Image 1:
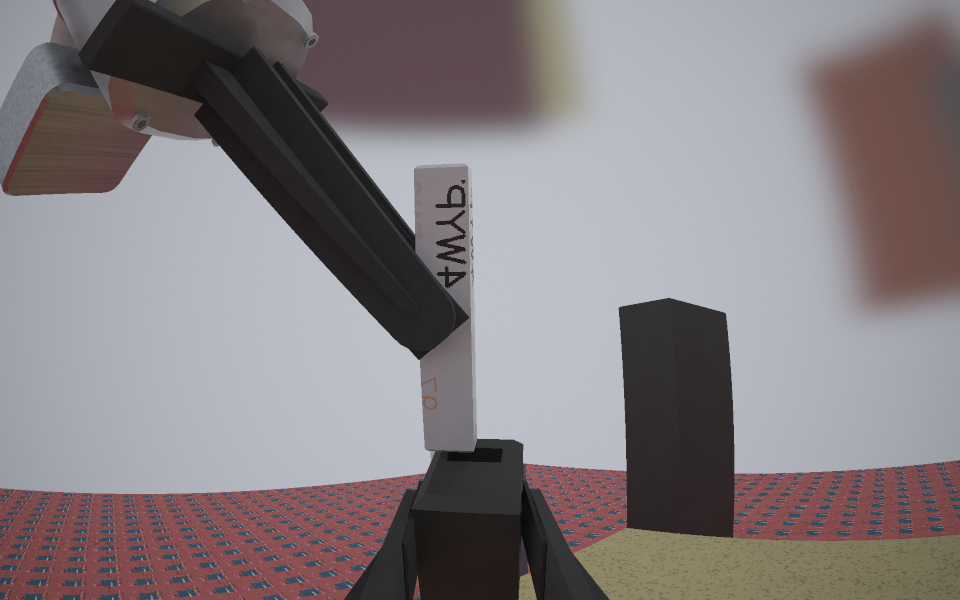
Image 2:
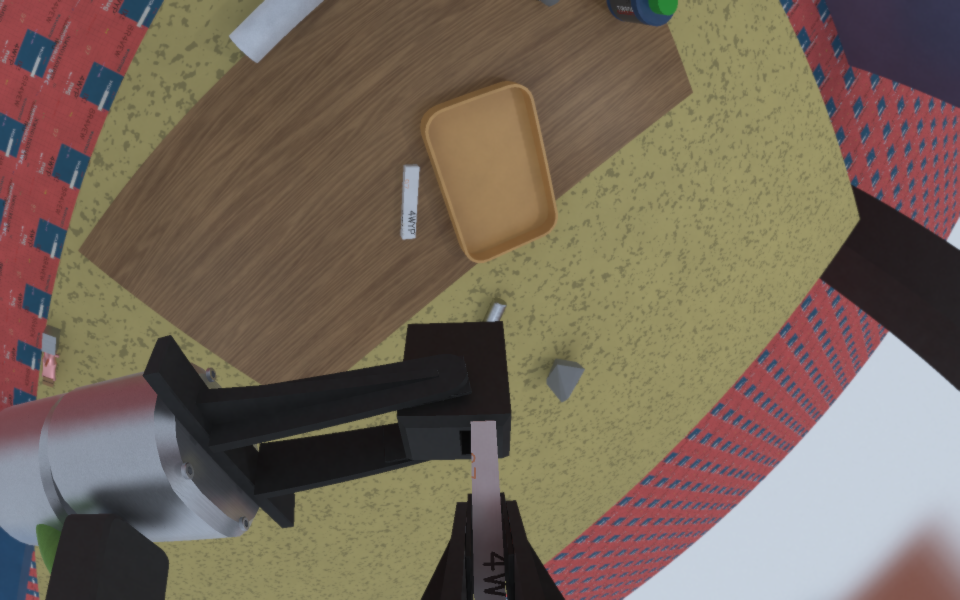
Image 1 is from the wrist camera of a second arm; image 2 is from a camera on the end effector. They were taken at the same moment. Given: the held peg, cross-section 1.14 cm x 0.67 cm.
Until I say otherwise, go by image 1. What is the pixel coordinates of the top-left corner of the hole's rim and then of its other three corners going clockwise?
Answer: (451, 445), (502, 447), (500, 461), (446, 460)
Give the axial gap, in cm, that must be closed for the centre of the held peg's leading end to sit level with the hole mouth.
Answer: 0.02 cm
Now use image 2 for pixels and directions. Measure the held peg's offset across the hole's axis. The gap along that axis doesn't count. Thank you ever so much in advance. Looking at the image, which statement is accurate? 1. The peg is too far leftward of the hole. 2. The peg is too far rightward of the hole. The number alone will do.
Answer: 2
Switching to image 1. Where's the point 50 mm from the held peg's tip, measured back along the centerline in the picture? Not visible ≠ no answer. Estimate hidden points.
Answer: (444, 231)
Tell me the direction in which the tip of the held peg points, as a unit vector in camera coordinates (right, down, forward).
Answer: [0.02, 0.99, 0.15]
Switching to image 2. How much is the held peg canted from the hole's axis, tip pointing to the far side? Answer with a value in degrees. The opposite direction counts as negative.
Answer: 0.0
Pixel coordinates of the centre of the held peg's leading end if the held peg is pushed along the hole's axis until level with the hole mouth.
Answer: (483, 431)
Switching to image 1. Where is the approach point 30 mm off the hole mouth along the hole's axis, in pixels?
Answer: (472, 326)
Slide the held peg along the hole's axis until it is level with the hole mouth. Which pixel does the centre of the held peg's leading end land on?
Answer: (451, 447)
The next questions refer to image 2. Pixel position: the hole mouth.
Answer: (473, 443)
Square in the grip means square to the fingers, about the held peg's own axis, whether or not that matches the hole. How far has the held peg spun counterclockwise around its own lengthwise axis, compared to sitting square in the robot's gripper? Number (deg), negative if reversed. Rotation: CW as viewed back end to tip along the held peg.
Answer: 0.0
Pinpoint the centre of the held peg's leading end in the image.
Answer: (483, 431)
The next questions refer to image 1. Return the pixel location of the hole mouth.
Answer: (474, 453)
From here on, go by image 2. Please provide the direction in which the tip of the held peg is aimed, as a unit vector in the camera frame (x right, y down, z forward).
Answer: [-0.03, -0.62, 0.78]
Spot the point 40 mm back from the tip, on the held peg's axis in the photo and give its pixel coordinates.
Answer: (488, 567)
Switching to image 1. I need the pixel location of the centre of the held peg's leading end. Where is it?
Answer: (451, 447)
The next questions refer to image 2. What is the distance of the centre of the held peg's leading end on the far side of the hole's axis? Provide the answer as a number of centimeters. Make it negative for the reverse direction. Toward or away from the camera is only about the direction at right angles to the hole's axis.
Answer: -0.59
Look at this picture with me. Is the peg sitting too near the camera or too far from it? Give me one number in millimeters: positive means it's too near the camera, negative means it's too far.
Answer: +5.9 mm
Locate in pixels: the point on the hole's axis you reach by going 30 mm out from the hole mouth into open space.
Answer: (476, 539)
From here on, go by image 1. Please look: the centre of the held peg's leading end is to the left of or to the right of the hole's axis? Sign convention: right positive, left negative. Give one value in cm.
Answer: -0.54
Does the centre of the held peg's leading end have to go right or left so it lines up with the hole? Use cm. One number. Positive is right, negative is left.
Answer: 0.54
